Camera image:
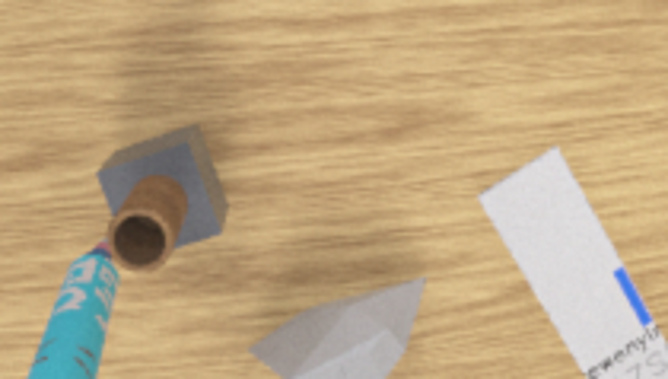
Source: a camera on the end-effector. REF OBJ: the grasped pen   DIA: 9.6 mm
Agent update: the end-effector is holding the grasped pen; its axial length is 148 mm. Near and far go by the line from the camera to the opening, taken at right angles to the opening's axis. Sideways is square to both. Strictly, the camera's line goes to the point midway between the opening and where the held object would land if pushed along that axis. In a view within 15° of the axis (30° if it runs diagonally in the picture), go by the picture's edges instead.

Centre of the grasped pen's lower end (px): x=105, y=239
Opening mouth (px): x=139, y=240
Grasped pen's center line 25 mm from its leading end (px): x=90, y=288
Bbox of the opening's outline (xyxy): [113, 215, 165, 266]
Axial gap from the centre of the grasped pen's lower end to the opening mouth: 9 mm
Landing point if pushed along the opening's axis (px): x=113, y=226

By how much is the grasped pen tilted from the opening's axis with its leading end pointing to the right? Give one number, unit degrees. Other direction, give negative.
-5

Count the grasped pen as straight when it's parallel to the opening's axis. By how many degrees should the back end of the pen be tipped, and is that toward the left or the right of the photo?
5°, toward the left.
